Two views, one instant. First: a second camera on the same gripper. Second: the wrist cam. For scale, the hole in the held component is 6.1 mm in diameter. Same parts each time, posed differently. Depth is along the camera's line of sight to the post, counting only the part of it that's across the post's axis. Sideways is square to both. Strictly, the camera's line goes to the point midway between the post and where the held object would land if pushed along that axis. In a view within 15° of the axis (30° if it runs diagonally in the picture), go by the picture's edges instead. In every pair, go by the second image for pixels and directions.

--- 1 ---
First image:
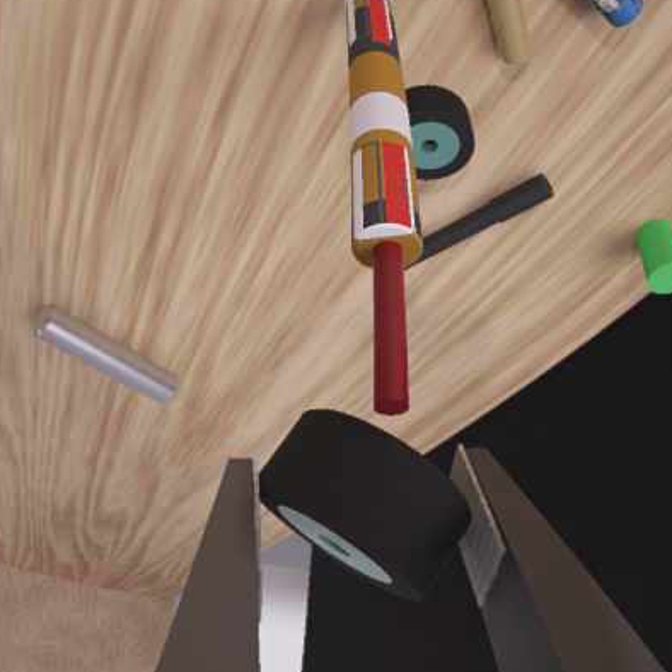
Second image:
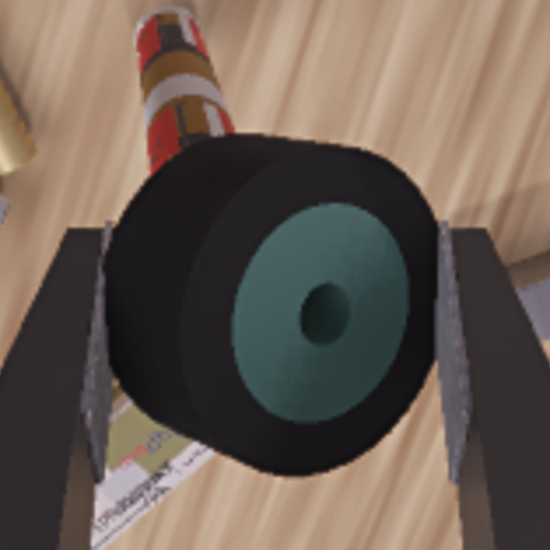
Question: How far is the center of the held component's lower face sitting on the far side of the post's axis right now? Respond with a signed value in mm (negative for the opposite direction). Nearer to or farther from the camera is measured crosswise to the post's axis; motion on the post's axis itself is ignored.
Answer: -3.8
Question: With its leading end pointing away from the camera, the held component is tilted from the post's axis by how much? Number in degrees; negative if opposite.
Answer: 2
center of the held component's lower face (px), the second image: (231, 286)
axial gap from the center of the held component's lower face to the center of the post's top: 8.7 mm

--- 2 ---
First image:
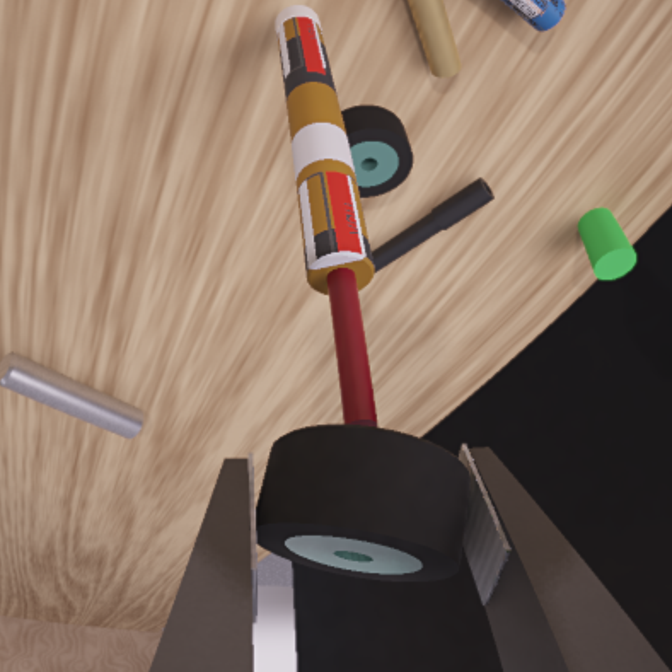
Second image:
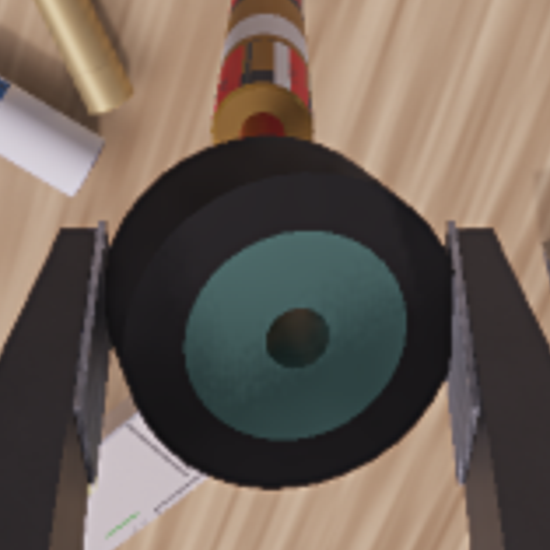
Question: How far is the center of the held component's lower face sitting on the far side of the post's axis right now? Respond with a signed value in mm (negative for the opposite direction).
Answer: 3.1
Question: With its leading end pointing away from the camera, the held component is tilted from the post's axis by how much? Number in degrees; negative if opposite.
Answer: 4
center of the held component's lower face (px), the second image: (257, 284)
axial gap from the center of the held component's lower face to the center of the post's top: 8.4 mm

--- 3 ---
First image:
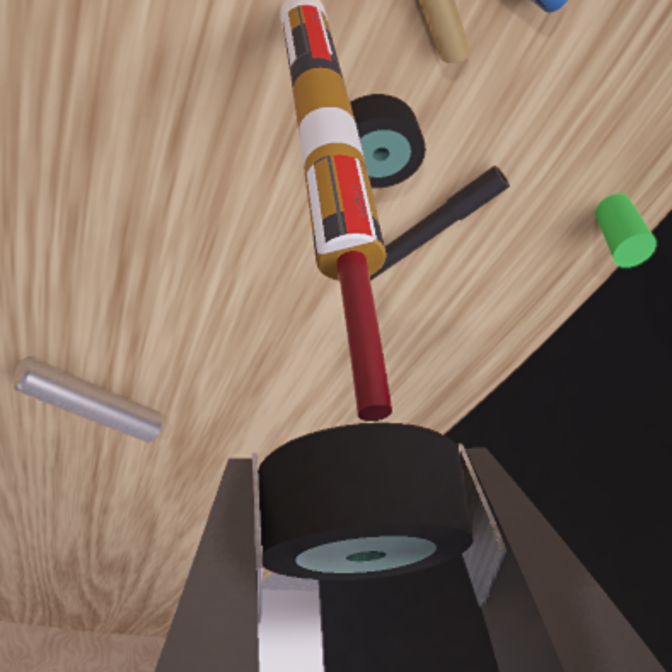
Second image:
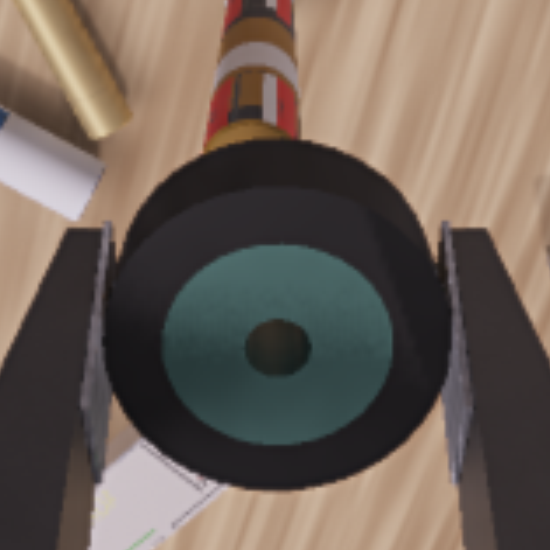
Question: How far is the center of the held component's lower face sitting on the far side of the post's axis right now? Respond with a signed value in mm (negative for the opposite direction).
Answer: -2.4
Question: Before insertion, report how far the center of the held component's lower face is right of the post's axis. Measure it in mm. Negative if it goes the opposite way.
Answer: 3.1
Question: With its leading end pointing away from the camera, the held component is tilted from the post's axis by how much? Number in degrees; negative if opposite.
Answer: 1
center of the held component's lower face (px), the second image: (275, 282)
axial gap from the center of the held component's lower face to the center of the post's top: 8.0 mm

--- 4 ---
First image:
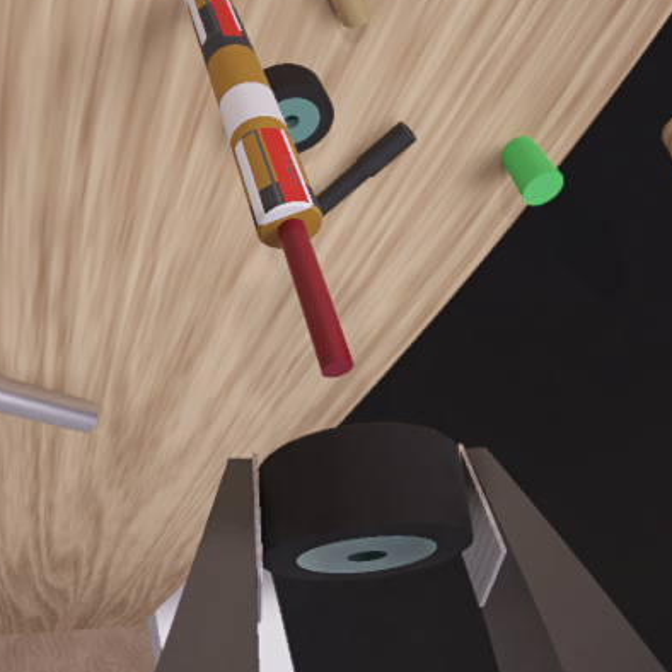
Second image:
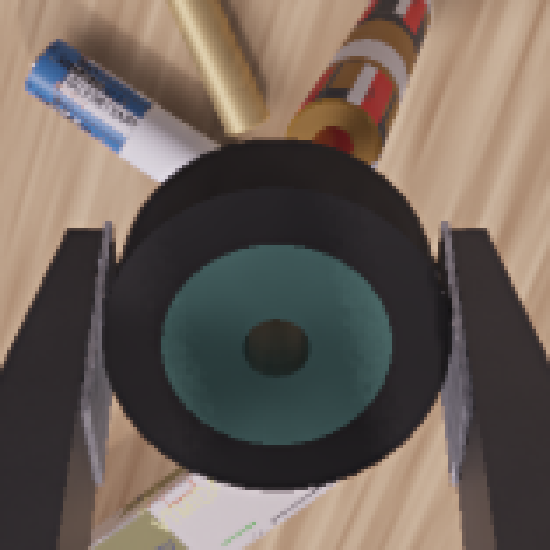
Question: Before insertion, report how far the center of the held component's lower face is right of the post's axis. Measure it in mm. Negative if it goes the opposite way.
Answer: 1.5
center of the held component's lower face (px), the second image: (276, 282)
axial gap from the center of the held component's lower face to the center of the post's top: 17.6 mm

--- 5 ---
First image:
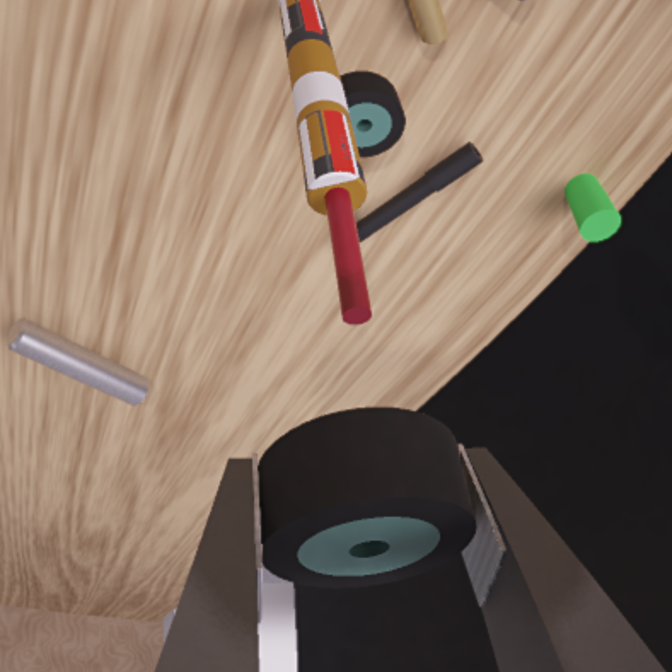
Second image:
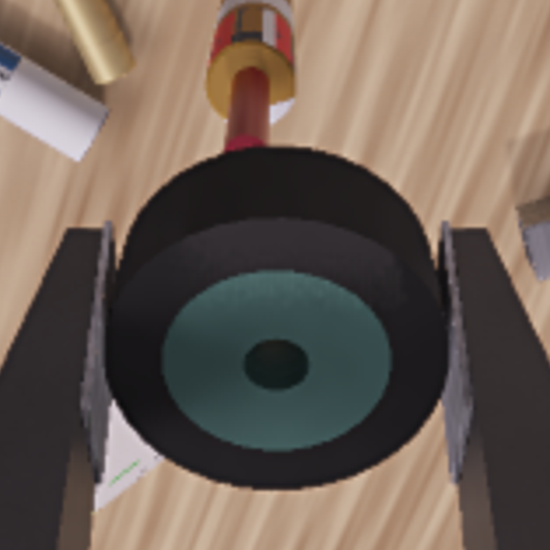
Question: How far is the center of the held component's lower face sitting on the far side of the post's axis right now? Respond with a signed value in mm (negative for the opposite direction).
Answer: 2.7
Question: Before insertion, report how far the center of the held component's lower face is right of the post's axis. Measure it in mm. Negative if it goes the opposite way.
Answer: 3.9
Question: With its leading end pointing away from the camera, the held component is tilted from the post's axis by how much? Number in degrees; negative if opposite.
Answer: -9
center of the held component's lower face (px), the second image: (277, 279)
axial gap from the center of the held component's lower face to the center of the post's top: 31.0 mm

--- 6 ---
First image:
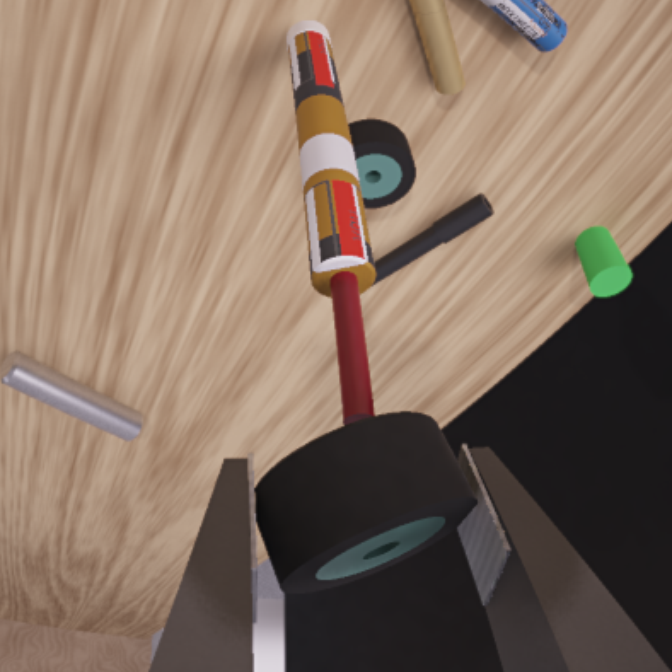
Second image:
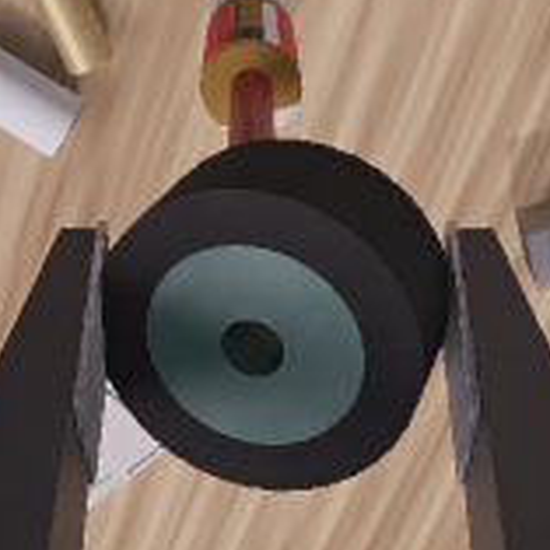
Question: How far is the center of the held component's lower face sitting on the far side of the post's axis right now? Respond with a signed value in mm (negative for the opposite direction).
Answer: 7.5
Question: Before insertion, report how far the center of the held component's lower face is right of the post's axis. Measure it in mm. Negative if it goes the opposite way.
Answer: 4.1
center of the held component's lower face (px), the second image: (298, 282)
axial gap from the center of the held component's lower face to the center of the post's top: 11.8 mm
